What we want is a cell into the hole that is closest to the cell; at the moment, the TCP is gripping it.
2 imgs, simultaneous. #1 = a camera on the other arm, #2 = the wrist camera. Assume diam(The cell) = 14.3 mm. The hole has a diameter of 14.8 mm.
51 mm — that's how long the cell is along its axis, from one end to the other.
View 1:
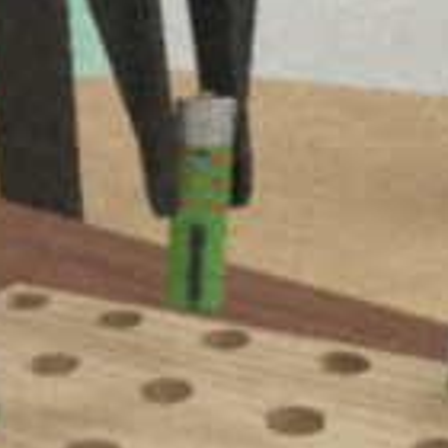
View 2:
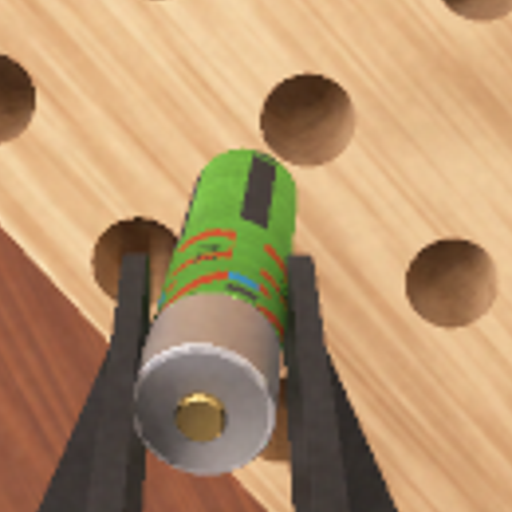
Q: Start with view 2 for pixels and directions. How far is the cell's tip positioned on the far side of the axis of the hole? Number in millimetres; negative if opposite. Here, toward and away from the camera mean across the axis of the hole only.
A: 3.5

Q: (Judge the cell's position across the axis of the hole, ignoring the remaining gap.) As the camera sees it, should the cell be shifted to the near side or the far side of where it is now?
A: the near side
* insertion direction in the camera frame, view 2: [0.00, -0.14, 0.99]
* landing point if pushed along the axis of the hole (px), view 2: [242, 154]

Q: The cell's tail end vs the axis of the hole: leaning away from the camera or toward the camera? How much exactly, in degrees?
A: away, 4°

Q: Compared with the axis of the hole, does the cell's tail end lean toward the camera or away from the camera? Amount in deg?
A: away, 4°
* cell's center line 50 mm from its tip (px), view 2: [201, 413]
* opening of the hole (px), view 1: [165, 390]
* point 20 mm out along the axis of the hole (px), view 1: [163, 317]
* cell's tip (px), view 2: [245, 196]
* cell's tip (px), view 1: [193, 305]
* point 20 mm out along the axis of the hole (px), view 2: [319, 159]
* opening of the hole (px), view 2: [308, 120]
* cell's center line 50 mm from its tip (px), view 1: [204, 98]
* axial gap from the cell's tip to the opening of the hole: 19.7 mm
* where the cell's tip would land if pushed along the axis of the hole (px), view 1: [194, 374]

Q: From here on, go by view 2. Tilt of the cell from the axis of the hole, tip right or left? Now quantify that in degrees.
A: right, 7°

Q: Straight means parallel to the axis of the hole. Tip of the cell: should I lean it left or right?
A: Left.

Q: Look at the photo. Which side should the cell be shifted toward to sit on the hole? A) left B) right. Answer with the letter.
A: B

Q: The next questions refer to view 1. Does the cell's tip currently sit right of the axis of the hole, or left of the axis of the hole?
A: right

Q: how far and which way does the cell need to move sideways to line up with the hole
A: 7.5 mm left
